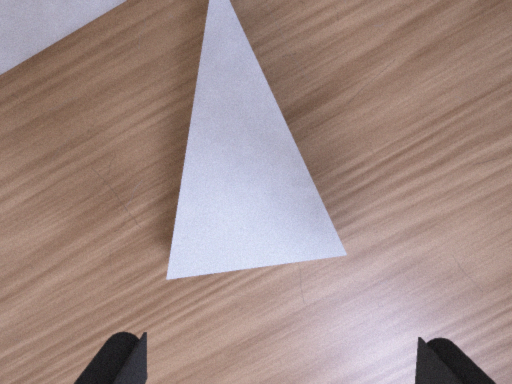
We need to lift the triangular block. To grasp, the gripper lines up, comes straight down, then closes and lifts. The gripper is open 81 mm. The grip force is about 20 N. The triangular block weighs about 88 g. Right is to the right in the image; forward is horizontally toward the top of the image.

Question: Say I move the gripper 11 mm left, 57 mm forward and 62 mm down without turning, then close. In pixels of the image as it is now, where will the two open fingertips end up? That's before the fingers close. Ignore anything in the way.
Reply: (157, 160) and (338, 164)

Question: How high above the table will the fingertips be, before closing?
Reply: 5 mm

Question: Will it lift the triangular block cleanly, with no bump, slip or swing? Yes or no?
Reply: Yes

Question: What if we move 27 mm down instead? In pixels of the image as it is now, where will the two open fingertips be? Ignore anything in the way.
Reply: (167, 315) and (384, 320)
